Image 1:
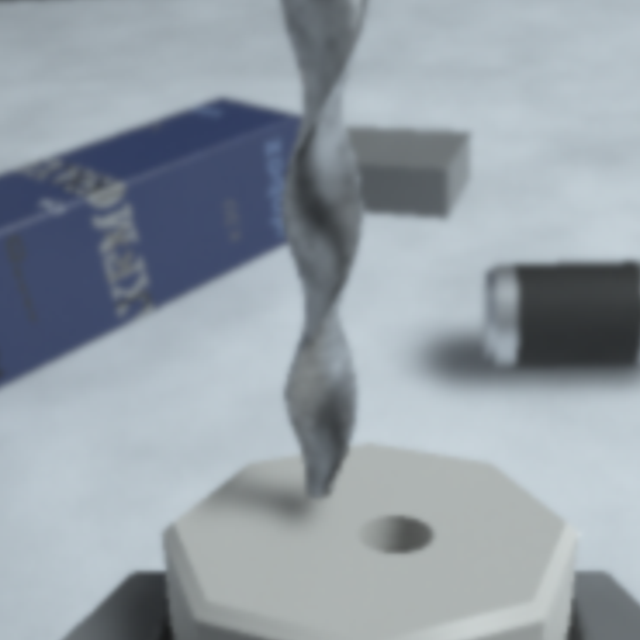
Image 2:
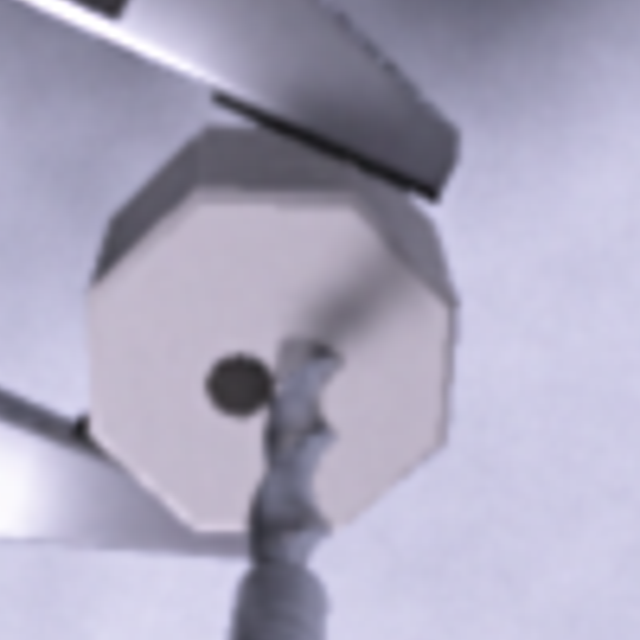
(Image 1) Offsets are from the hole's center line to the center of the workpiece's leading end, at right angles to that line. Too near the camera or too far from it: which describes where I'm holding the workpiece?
Too far from it.
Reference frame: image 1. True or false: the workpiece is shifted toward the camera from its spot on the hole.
False
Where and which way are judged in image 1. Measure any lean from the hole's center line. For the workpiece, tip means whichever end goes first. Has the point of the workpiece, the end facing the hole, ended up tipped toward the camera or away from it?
Away from it
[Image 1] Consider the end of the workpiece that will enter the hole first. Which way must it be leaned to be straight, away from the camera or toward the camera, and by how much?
Toward the camera, 3°
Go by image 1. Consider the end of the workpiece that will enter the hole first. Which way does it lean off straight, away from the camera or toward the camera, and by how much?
Away from the camera, 3°
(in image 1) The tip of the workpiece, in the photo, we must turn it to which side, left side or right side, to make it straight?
right
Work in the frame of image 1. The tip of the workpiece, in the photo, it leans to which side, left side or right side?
left
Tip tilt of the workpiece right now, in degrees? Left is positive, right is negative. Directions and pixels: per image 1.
+2°
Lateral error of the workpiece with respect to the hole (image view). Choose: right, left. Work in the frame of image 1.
Left
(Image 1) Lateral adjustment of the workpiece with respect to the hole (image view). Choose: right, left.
Right
